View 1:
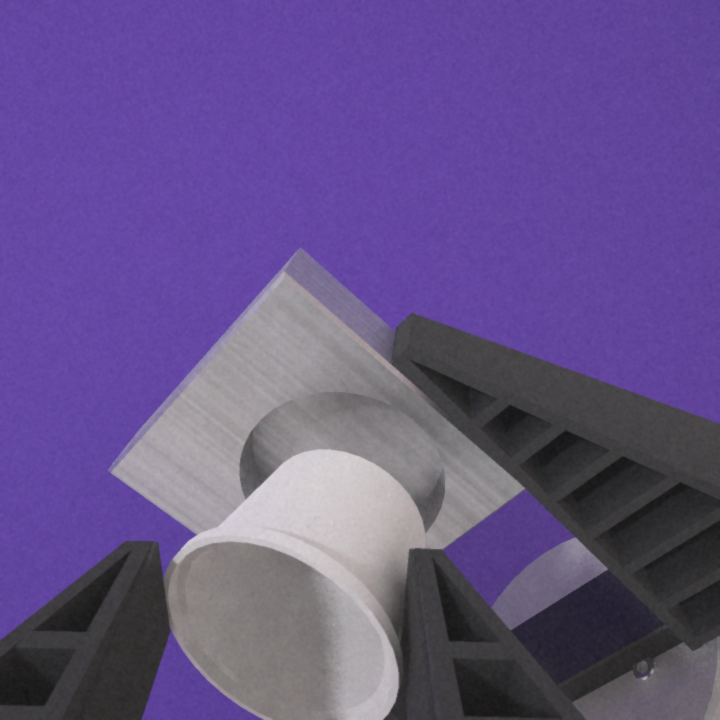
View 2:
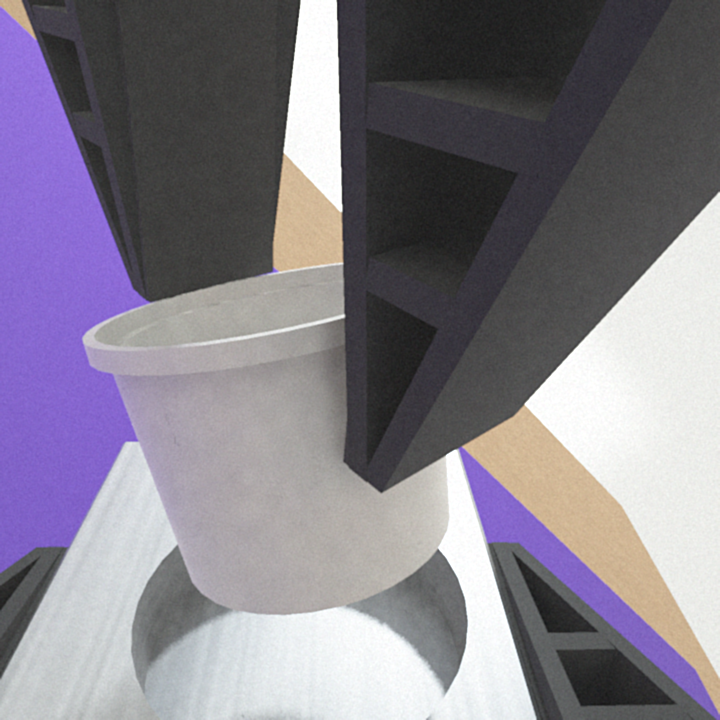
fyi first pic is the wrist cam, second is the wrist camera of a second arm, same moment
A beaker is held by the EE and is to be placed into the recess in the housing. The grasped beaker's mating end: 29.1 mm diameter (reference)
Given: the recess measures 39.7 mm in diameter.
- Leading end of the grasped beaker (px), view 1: (343, 522)
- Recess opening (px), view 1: (340, 483)
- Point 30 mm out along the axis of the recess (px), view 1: (317, 606)
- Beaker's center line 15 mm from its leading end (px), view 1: (307, 584)
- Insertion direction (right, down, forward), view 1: [0.10, -0.43, 0.90]
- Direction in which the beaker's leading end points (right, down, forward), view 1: [0.35, -0.40, 0.84]
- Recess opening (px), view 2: (302, 600)
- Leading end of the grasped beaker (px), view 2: (318, 524)
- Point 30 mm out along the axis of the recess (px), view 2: (294, 385)
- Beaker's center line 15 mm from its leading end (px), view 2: (292, 399)
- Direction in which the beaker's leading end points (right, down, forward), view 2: [0.17, 0.95, 0.28]
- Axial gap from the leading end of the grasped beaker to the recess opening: 12.5 mm
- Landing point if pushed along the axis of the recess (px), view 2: (320, 604)
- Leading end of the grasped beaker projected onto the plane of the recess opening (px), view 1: (350, 478)
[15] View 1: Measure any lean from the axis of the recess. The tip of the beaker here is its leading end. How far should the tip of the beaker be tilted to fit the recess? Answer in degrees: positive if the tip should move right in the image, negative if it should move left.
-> -15°
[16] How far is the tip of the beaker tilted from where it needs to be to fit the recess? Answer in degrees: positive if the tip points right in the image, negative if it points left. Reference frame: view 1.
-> +15°
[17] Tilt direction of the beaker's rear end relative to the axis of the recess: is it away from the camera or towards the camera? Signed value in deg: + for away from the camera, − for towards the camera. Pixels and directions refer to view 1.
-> +2
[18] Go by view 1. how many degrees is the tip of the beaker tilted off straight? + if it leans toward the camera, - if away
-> +2°
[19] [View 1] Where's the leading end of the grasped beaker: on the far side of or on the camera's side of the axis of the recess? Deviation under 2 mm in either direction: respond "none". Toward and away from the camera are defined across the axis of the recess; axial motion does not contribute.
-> none
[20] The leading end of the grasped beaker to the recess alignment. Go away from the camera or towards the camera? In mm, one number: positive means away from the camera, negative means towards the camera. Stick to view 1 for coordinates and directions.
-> +1.4
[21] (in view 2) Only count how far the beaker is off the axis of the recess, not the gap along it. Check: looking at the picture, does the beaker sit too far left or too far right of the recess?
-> Too far right
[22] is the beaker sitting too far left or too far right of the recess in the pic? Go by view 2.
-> too far right
